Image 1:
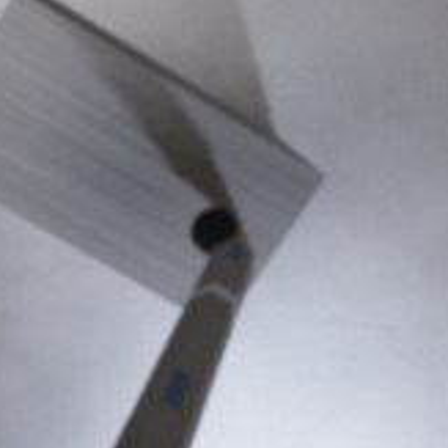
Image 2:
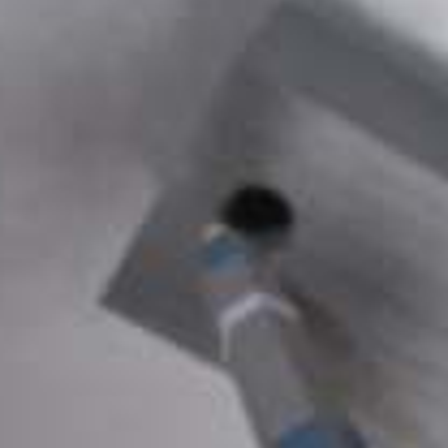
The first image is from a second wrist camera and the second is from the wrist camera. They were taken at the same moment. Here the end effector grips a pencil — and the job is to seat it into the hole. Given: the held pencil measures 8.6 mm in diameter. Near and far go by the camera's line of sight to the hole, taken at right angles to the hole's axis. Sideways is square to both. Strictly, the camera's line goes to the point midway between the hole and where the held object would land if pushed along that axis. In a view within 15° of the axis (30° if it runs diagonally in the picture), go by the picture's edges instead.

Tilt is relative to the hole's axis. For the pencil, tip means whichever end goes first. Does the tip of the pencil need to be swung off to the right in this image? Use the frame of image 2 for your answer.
Yes.

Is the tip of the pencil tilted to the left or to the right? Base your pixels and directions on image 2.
The tip is tilted to the left.

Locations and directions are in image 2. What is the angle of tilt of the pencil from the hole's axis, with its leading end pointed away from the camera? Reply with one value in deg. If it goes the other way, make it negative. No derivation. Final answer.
9

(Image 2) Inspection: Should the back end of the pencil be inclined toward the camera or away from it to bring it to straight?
The back end should be inclined 9° away from the camera.
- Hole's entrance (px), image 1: (215, 231)
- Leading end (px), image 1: (244, 234)
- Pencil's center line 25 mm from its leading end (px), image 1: (229, 270)
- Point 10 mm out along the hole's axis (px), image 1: (222, 244)
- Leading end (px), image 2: (211, 223)
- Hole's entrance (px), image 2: (257, 222)
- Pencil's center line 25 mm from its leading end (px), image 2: (235, 277)
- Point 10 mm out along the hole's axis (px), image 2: (246, 244)
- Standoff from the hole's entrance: 1.4 mm
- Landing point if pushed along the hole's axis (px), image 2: (213, 220)
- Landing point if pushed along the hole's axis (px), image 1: (243, 232)
